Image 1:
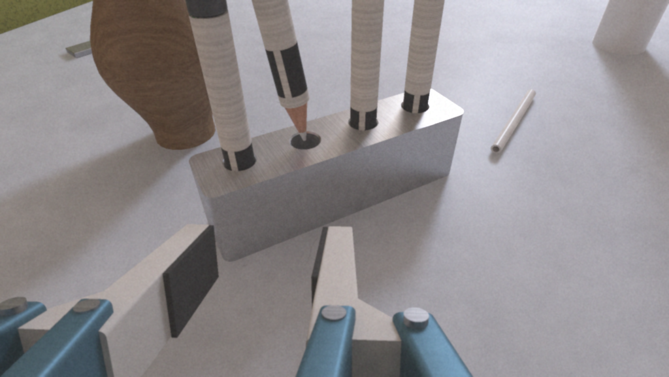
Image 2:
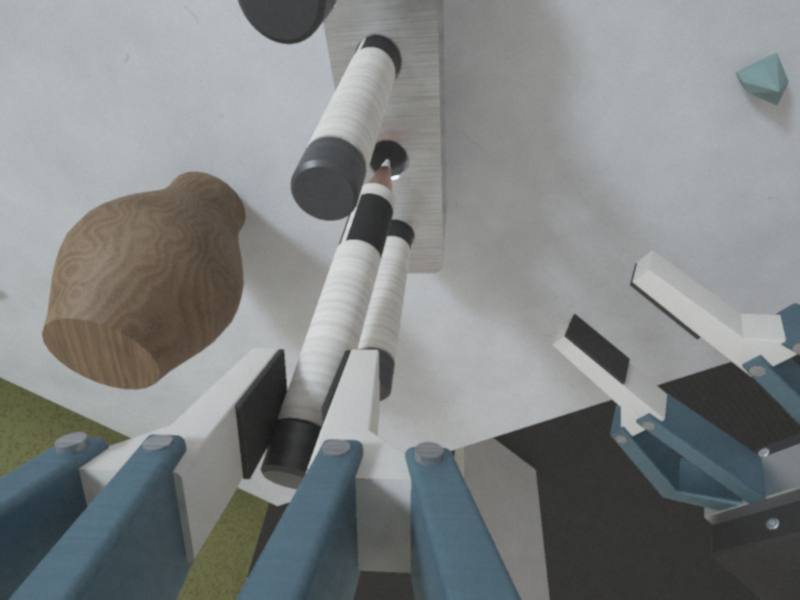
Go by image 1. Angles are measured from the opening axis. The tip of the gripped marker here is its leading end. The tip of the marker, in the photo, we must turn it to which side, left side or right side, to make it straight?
left
